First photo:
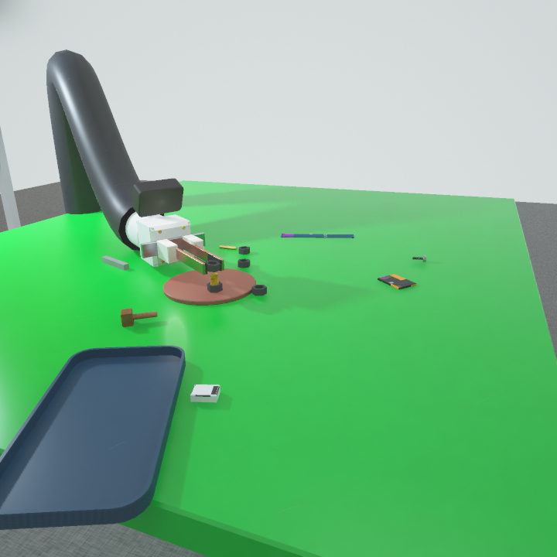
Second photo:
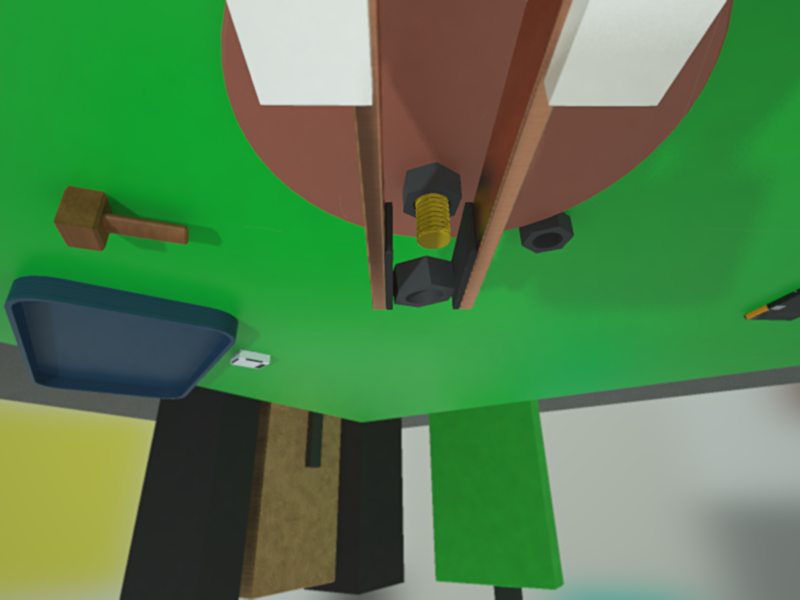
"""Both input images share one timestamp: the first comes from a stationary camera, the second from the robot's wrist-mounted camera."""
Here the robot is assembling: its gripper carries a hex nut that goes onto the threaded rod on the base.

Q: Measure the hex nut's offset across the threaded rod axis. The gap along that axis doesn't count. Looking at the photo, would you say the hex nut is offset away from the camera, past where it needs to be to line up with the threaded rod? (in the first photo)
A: No

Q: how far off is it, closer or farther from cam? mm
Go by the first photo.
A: closer, 4.7 mm

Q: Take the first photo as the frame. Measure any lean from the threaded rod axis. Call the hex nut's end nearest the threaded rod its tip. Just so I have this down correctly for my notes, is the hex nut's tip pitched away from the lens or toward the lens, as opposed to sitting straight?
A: Away

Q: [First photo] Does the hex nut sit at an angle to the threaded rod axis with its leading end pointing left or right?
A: left

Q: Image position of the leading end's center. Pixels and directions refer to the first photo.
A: (212, 269)

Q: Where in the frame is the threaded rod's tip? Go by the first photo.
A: (214, 273)

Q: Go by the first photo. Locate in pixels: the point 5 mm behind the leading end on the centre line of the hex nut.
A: (212, 265)

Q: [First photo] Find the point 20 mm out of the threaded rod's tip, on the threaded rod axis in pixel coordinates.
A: (212, 258)

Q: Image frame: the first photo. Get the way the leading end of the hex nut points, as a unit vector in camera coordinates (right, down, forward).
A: [-0.12, 0.92, 0.36]

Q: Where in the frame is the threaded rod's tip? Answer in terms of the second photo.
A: (433, 240)

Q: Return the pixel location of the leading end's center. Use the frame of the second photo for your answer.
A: (420, 268)

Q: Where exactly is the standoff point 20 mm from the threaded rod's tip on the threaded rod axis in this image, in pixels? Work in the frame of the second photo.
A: (437, 305)

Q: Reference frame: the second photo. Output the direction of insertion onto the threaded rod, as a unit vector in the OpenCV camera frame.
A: [-0.02, -0.91, 0.42]

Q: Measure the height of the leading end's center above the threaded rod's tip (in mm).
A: 7.2 mm

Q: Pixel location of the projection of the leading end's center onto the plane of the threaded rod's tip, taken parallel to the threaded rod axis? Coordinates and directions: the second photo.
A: (419, 247)

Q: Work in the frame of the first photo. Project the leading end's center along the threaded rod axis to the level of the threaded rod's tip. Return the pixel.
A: (212, 275)

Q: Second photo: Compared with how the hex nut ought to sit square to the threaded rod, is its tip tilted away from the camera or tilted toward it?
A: Toward it

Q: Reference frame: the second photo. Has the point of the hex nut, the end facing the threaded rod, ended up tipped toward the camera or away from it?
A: Toward the camera
